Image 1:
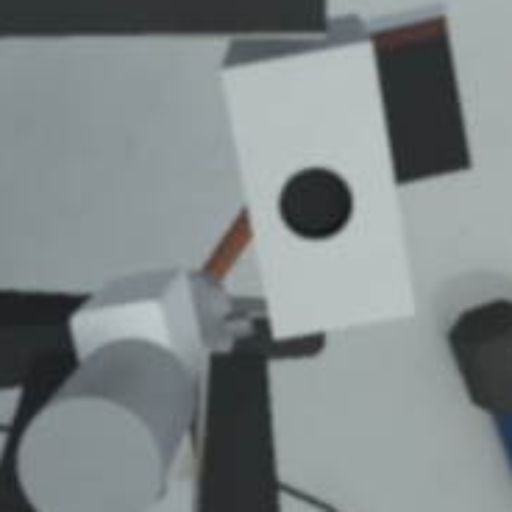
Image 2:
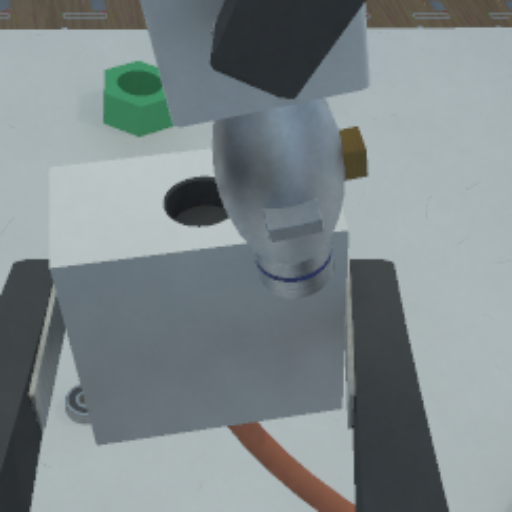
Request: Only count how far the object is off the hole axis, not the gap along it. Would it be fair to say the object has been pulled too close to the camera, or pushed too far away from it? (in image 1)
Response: pushed
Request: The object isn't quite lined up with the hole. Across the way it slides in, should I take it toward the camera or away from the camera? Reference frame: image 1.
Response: toward
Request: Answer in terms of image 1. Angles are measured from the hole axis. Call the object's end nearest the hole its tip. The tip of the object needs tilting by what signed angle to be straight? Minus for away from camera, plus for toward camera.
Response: +5°
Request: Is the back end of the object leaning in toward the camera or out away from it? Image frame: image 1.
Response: toward
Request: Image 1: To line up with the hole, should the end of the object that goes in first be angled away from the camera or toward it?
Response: toward
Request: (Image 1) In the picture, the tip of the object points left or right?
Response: right
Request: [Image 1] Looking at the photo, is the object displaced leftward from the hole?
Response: Yes
